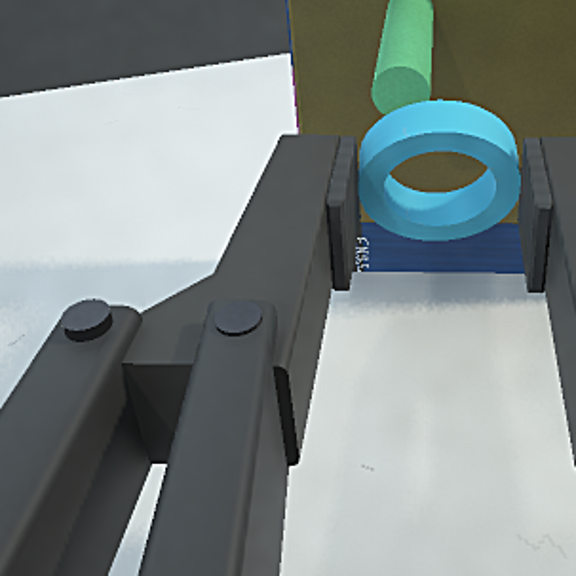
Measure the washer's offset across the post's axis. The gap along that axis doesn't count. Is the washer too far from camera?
Yes
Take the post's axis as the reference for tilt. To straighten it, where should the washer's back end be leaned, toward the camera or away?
It should be leaned toward the camera.
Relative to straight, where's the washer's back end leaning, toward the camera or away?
It's leaning away from the camera.
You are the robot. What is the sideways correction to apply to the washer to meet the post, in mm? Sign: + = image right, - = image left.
-7 mm
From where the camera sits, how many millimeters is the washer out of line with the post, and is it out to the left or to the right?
7 mm, to the right
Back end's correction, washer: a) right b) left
b
